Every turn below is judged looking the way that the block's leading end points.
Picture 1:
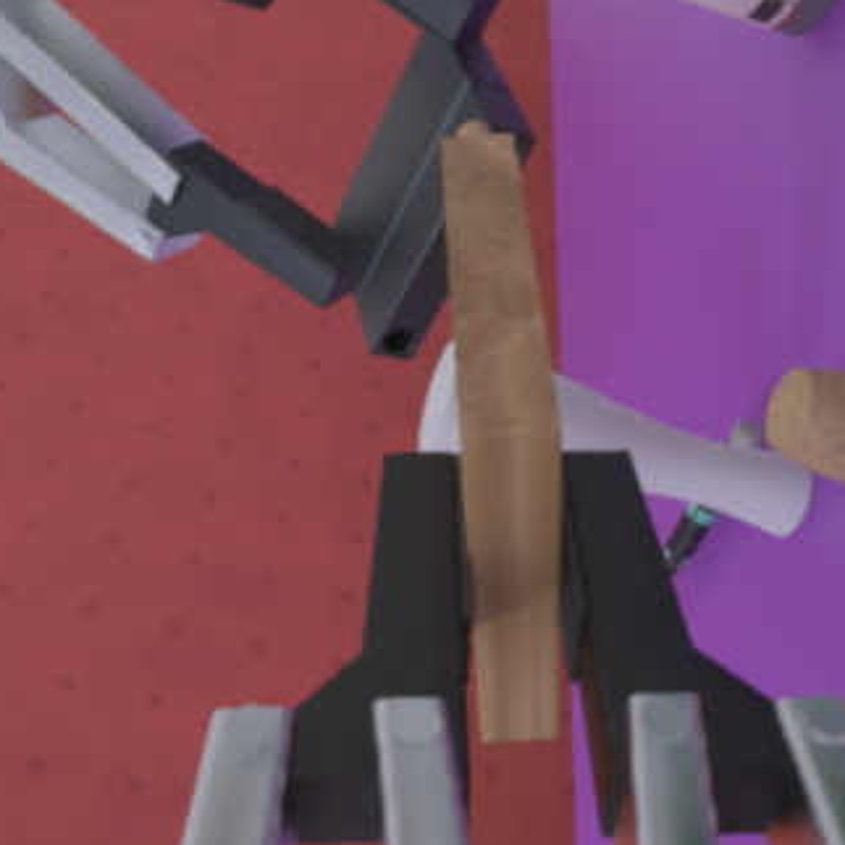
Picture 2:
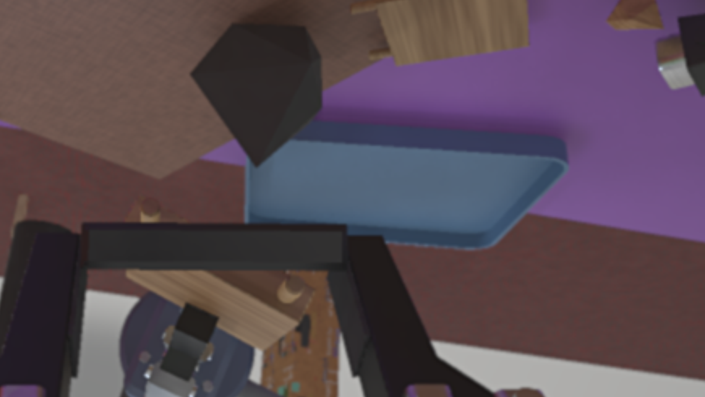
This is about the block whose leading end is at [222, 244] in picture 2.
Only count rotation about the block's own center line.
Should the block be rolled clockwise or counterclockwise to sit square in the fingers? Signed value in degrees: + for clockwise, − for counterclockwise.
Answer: 4.3
